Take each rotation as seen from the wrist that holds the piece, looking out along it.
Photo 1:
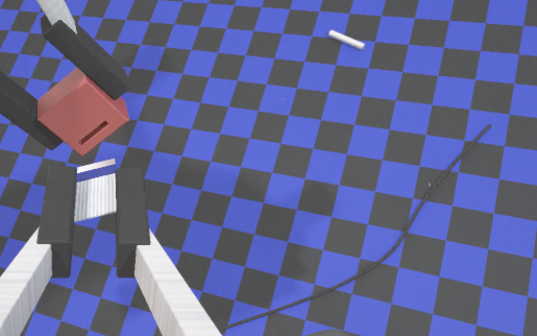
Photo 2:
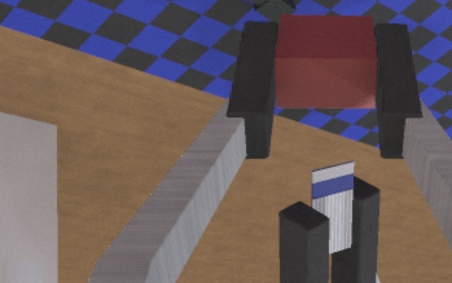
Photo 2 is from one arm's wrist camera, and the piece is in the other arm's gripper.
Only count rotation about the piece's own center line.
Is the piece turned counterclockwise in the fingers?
yes
